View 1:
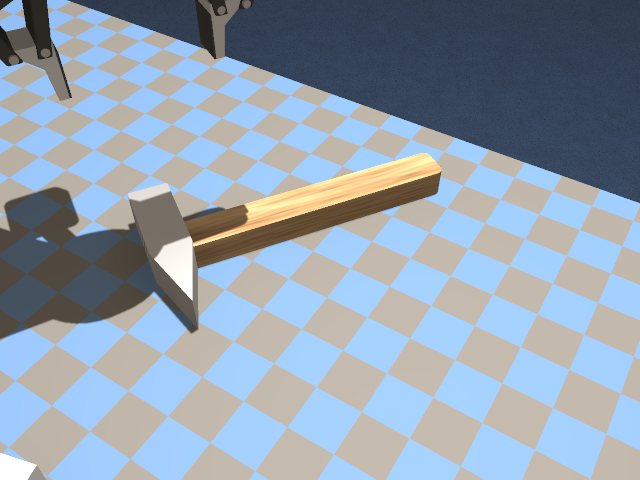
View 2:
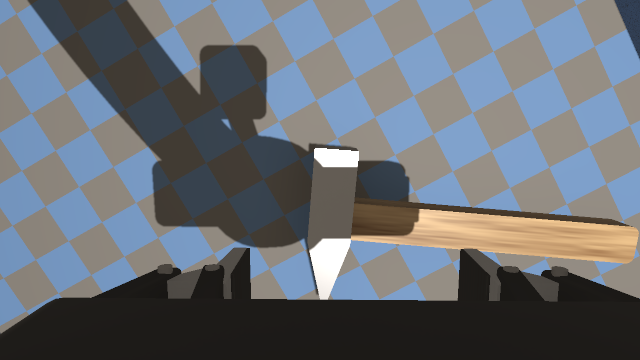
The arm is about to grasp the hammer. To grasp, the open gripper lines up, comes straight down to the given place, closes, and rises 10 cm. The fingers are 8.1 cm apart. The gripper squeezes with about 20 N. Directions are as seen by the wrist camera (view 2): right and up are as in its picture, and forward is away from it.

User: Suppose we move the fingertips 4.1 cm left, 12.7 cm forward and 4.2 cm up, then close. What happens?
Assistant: A finger hits the hammer on the way in.

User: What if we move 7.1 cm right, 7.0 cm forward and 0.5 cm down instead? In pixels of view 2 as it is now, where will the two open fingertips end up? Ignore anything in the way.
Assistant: [397, 253] and [543, 254]

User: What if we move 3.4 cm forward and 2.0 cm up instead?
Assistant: [262, 215] and [434, 215]

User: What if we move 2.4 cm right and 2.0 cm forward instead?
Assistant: [312, 263] and [497, 264]

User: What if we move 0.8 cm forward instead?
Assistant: [253, 269] and [451, 270]
